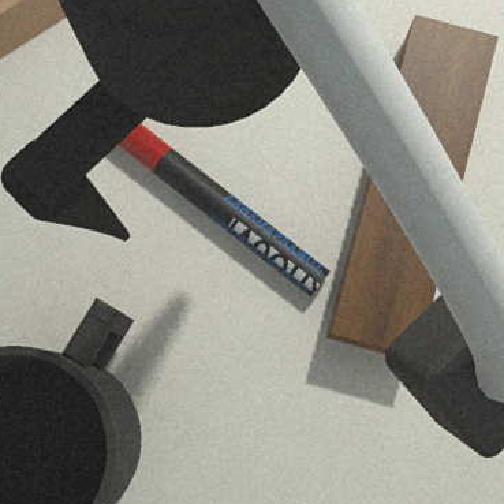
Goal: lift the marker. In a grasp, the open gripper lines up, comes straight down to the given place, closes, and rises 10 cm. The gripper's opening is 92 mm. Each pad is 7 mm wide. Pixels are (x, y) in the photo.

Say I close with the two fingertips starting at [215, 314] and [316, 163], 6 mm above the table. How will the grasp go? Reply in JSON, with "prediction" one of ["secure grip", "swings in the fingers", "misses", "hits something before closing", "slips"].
{"prediction": "secure grip"}
